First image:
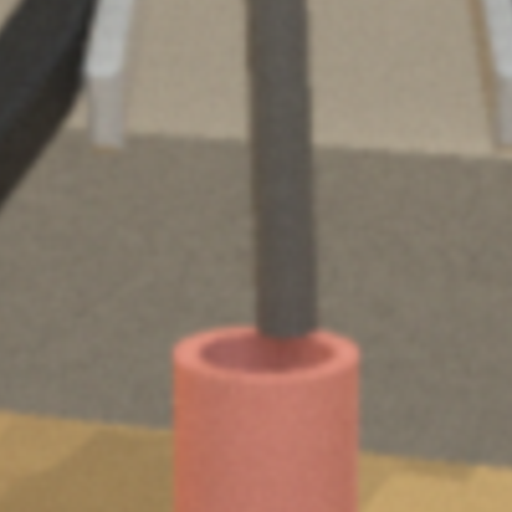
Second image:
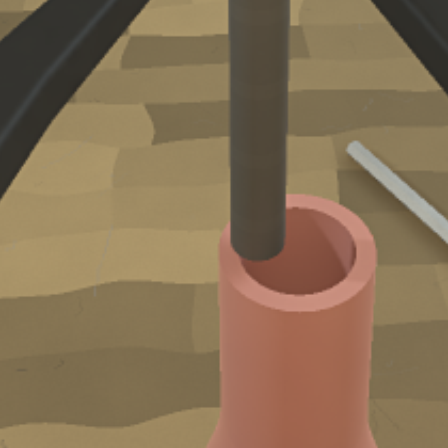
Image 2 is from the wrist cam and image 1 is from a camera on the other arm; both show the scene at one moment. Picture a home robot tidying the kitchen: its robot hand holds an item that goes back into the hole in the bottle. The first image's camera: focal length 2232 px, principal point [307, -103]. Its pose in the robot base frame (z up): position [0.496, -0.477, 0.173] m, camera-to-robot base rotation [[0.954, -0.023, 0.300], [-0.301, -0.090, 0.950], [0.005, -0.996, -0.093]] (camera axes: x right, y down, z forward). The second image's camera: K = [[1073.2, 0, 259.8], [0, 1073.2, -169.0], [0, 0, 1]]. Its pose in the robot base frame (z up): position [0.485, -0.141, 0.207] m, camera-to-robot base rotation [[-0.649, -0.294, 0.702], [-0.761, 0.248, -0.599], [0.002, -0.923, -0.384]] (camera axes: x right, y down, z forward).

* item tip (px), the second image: [257, 239]

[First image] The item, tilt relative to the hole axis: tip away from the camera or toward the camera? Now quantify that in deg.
toward, 1°
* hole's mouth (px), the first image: [266, 352]
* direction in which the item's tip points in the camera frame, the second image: [-0.01, 0.91, 0.42]
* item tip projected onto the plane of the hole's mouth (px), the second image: [257, 246]
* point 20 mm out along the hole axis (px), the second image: [299, 135]
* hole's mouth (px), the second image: [297, 249]
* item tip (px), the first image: [287, 330]
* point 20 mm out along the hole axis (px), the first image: [266, 191]

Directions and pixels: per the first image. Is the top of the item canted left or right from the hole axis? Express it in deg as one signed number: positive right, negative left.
-2

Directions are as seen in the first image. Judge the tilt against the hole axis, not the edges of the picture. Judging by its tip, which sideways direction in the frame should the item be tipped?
Left

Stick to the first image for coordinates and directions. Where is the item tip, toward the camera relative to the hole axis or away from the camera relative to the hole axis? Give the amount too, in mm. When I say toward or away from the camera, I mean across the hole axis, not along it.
away, 5 mm

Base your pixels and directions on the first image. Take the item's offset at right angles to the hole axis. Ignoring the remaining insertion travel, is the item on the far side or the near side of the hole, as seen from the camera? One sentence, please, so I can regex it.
It is on the far side.
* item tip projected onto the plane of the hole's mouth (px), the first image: [287, 340]
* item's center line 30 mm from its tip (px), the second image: [258, 68]
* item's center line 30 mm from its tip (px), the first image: [279, 91]

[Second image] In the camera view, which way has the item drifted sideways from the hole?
To the left

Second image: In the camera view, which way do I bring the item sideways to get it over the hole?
To the right

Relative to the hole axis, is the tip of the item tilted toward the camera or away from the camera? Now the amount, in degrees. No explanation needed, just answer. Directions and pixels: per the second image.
away, 2°

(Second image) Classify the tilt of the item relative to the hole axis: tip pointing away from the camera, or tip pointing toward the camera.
away
